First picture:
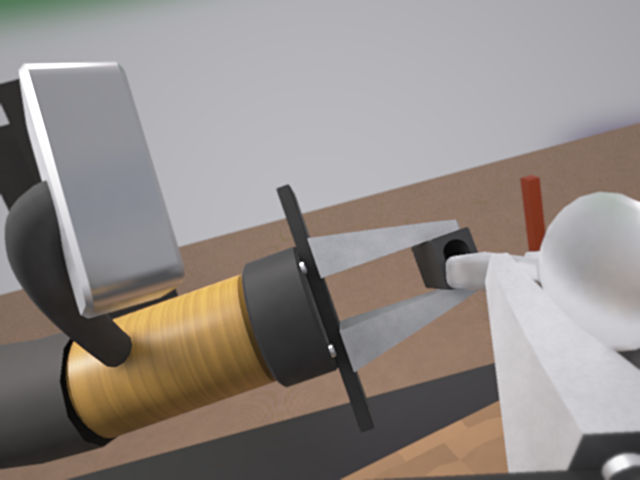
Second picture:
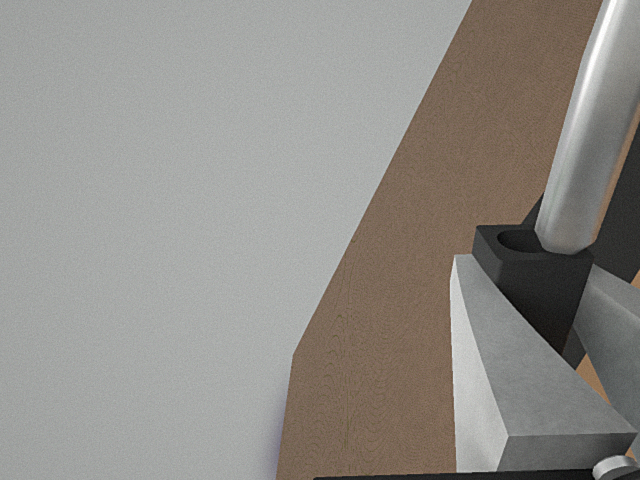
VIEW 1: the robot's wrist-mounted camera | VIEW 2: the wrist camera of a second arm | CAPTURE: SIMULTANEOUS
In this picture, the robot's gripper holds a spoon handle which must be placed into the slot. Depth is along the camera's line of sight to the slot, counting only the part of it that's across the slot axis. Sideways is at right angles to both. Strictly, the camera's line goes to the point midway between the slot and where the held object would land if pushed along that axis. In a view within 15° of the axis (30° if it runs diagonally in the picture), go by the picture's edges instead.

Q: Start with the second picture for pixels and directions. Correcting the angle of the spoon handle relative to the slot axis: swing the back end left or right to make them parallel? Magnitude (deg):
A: Left, 1.3°
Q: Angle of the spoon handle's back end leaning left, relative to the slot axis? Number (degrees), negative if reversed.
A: -1.3
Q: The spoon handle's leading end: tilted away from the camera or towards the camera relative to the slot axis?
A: Away
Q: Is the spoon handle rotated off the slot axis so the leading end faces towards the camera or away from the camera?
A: Away
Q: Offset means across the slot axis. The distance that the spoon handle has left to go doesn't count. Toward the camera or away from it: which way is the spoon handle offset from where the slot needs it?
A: Toward
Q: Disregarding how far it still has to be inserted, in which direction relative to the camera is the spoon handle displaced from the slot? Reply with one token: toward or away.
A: toward
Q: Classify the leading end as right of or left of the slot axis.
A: Right
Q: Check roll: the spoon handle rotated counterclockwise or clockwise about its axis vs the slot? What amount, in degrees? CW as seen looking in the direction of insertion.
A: Clockwise, 16.7°
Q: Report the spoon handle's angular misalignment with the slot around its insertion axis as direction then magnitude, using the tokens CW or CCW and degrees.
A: CW 16.7
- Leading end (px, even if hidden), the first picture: (453, 272)
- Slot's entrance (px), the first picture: (458, 258)
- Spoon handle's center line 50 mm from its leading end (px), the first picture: (495, 271)
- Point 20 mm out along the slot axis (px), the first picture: (475, 255)
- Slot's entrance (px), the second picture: (532, 240)
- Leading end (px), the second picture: (559, 248)
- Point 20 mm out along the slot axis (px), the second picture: (552, 160)
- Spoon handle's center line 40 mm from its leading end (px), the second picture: (619, 64)
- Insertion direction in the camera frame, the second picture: [0.01, 0.87, 0.50]
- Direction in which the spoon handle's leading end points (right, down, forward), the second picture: [0.01, 0.84, 0.54]
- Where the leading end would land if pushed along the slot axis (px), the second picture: (559, 249)
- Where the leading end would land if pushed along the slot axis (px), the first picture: (452, 272)
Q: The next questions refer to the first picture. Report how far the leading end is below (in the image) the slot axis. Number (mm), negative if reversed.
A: 5.4
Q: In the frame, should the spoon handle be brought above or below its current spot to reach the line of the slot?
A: Above
